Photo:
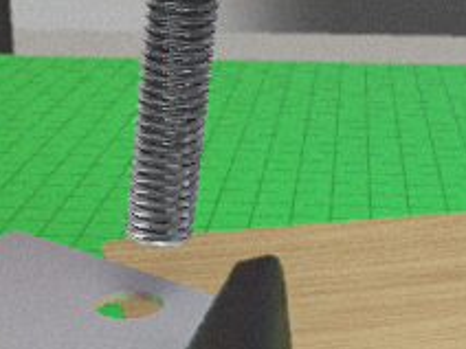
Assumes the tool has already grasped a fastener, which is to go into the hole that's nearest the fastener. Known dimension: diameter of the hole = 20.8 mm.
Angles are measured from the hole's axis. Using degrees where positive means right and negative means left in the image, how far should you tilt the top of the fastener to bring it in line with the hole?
-6.8°
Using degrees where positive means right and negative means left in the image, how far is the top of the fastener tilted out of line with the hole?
6.8°
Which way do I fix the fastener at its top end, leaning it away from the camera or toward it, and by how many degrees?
Away from the camera, 3.0°
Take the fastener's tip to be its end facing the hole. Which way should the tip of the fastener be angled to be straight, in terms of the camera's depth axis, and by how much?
Toward the camera, 3.0°
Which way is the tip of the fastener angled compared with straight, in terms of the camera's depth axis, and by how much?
Away from the camera, 3.0°
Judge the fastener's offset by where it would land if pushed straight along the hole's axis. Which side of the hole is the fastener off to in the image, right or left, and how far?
Right, 9.3 mm
